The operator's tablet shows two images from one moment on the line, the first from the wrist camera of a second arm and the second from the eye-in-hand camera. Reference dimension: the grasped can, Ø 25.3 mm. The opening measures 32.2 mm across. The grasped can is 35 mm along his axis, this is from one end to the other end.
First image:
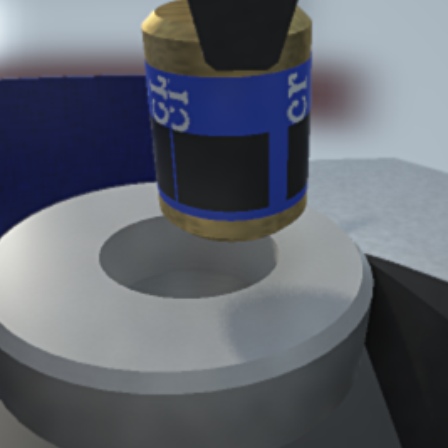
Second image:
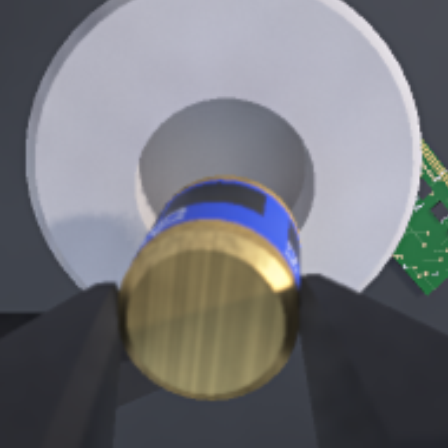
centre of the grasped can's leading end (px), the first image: (233, 207)
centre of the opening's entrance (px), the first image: (188, 250)
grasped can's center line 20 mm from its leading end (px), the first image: (229, 98)
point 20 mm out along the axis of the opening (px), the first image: (186, 143)
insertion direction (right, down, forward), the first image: [0.03, 0.87, 0.49]
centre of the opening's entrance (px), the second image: (225, 187)
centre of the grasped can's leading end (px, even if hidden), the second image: (227, 244)
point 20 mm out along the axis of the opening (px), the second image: (229, 223)
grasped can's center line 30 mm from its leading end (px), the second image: (208, 310)
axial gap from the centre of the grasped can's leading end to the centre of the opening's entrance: 8.1 mm
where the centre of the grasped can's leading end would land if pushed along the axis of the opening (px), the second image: (225, 228)
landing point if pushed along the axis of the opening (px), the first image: (232, 249)
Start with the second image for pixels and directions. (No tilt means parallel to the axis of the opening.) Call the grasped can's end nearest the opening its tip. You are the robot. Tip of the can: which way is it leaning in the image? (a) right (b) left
a
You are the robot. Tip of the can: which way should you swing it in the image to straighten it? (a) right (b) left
b
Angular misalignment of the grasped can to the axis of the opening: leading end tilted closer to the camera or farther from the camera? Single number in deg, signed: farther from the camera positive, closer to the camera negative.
3
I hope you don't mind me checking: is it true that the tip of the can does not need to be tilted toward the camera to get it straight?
No
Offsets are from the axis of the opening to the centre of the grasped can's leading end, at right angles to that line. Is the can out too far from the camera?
Yes
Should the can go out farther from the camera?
No
